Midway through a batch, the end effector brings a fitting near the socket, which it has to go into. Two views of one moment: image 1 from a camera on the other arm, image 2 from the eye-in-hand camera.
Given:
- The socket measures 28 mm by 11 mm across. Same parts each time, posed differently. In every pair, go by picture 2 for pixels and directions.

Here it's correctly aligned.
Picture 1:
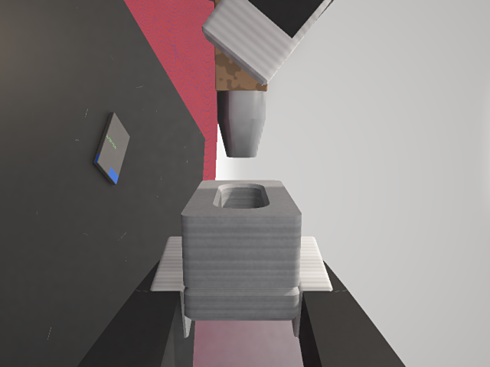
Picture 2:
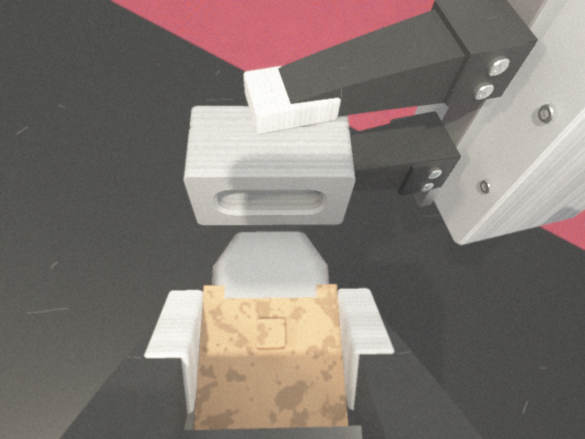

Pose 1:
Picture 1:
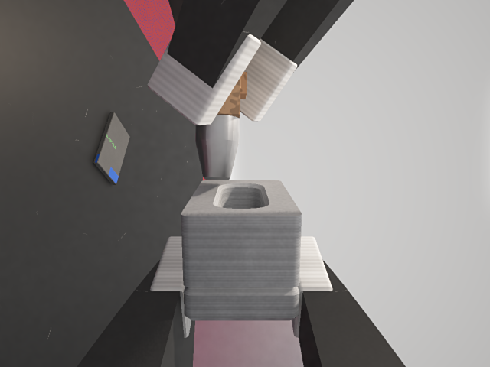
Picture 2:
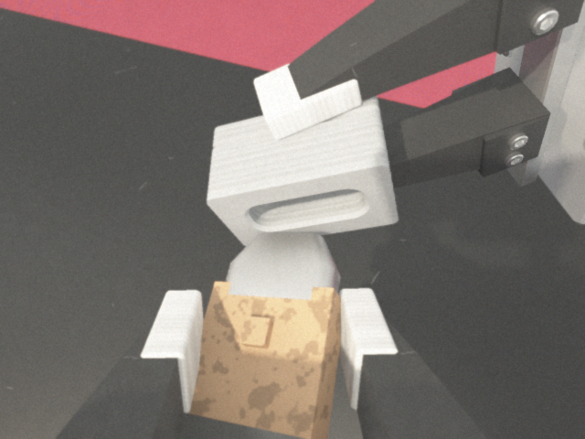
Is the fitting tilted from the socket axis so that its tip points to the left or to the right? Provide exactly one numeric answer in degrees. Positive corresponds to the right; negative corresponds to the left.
11.7
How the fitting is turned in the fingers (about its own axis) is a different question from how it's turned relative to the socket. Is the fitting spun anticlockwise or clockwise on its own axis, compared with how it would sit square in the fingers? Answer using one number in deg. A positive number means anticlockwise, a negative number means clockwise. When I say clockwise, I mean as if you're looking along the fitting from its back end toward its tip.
23.6
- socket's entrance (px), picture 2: [306, 212]

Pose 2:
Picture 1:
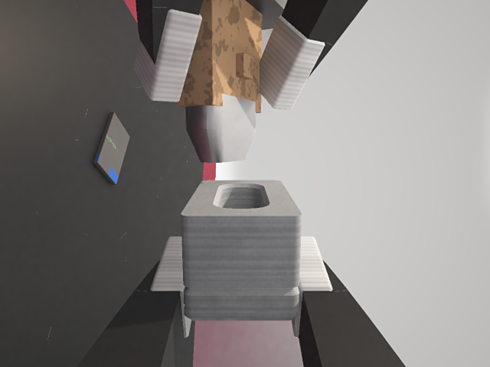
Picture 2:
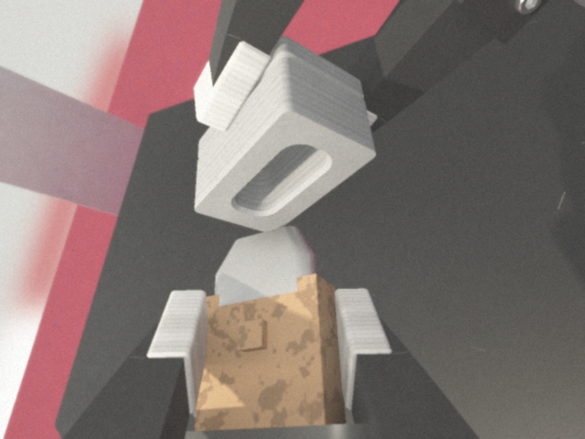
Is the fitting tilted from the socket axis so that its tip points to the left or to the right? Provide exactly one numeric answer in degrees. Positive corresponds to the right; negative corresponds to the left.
1.9
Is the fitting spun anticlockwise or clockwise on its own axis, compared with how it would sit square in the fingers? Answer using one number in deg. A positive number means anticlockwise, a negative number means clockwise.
30.7
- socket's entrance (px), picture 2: [278, 184]
